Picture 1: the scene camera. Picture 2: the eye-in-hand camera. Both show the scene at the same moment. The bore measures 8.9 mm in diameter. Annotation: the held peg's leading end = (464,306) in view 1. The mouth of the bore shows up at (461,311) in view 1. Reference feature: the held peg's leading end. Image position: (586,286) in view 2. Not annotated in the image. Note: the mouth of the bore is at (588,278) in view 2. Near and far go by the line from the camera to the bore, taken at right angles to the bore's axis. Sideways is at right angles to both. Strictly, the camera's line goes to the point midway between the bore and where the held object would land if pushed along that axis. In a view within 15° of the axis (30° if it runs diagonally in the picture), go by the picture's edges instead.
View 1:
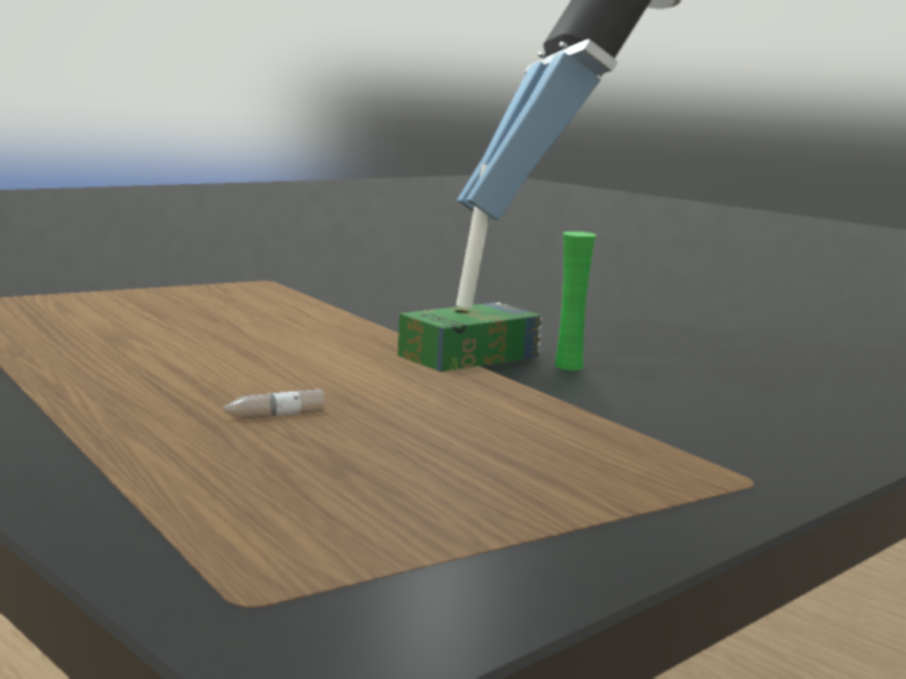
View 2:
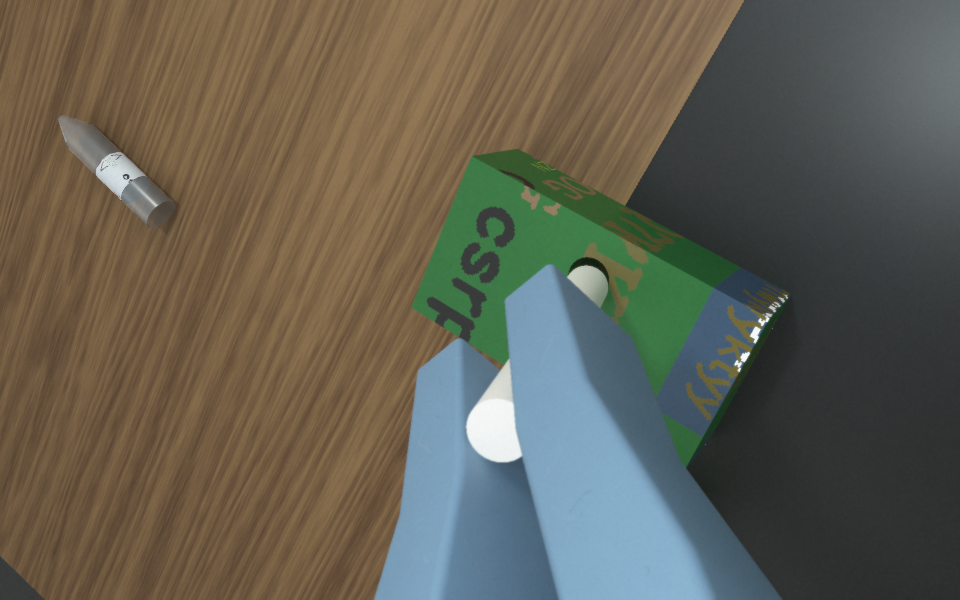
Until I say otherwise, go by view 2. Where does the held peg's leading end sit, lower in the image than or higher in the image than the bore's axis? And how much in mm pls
lower, 1 mm

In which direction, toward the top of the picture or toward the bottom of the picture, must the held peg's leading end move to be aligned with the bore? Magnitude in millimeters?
up, 1 mm

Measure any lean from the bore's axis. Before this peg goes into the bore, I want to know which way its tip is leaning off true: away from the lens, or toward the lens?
Away from the lens

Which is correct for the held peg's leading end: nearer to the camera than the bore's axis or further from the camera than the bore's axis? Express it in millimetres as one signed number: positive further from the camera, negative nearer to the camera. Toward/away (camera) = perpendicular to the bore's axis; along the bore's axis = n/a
0
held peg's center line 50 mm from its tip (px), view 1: (481,215)
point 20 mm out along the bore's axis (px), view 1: (463,275)
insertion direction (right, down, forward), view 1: [-0.05, 0.97, 0.23]
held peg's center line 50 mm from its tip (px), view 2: (539,365)
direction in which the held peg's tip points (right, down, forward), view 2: [0.24, -0.24, 0.94]
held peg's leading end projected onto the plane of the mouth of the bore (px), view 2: (591,284)
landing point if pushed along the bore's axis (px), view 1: (463,311)

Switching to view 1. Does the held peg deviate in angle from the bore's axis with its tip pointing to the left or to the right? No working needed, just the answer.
left

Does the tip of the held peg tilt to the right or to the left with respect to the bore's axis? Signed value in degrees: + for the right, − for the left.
-7
